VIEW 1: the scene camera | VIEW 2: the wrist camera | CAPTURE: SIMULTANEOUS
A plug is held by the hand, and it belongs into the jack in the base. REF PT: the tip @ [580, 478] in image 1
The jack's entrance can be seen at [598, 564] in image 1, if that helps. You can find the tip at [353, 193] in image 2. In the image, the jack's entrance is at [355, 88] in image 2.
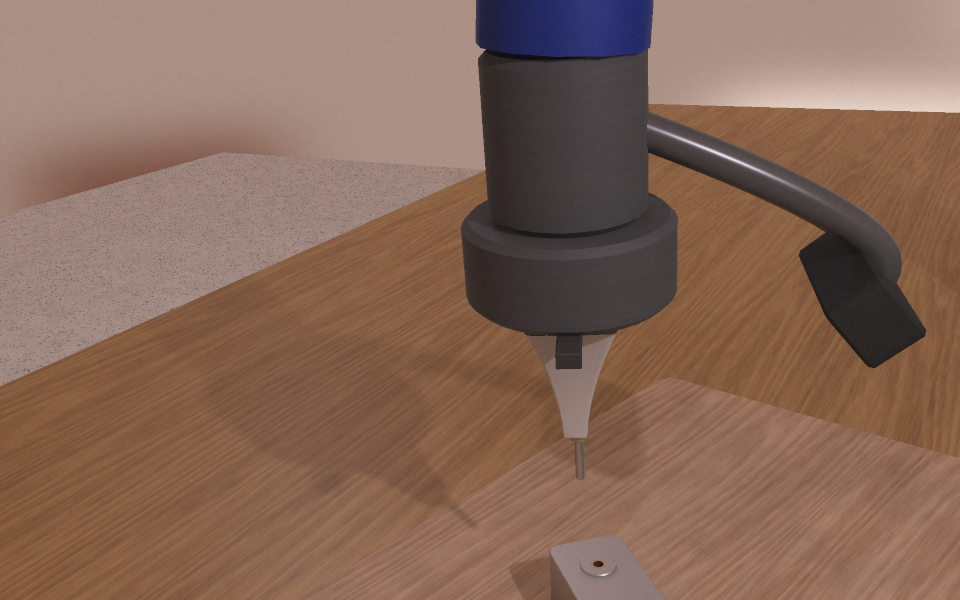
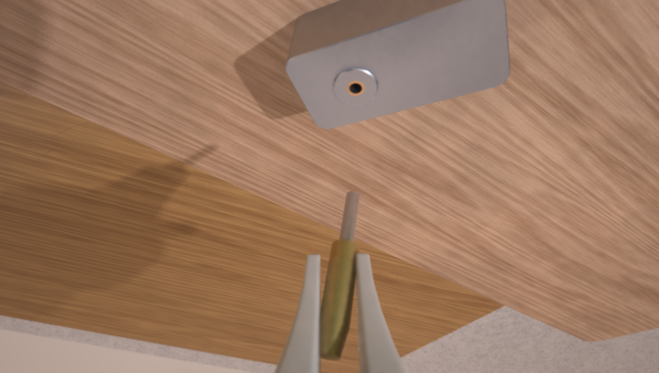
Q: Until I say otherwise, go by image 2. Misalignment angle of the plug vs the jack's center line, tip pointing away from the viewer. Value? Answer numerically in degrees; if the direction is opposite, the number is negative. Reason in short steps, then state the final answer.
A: If it were straight, the plug would be seen about 52° from end-on
It's seen about 54° from end-on
Its back end leans 54 - 52 = 2° away from the viewer, so its tip points toward the viewer
Answer: -2
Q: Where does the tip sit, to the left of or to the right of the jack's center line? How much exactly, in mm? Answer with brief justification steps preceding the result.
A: Tip at [353, 193], jack at [355, 88]
Gap along the axis ≈ 41.9 mm
Pushed straight in, it lands at [356, 103]
Its miss has a component of 1.9 px to the right
Scale that way ≈ 2.78 px/mm
Offset = 1.9 / 2.78 = 0.7 mm
Answer: Right, 0.7 mm
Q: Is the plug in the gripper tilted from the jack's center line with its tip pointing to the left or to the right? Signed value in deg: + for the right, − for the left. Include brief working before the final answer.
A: Tip at [353, 193]
30 mm back along its center line: [339, 288]
If it were straight, that would be at [349, 287]
The difference has a component of 9.9 px to the left
At about 3.97 px/mm, that's 9.9 / 3.97 = 2.5 mm
Its back end leans asin(2.5 / 30) = 5° that way, so its tip points to the right
Answer: 5
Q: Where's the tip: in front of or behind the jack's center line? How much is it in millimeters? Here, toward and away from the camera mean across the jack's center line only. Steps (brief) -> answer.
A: Image 2: tip at [353, 193], jack at [355, 88]
Image 1: tip at [580, 478], jack at [598, 564]
Let g be the gap along the axis, d the offset away from image 2's camera, and s the offset to the right in image 2
s ≈ 0.7 mm
In image 2 it looks 30.7 mm out along the axis: 0.6 g + 0.8 d = 30.7
In image 1 it looks 34.1 mm out along the axis: 0.82 g + 0.01 d - 0.57 s = 34.1
Solving: g = 42.0 mm, d = 6.9 mm
Answer: Behind, 6.9 mm
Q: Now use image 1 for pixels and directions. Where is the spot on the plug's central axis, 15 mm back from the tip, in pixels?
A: [579, 445]
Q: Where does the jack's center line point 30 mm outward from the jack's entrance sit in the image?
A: [597, 503]
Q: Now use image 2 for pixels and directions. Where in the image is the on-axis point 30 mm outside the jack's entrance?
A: [352, 149]
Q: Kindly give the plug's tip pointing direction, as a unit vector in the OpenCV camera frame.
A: [0.16, -0.78, 0.61]
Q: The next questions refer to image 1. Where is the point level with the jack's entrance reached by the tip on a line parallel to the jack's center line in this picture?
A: [582, 564]
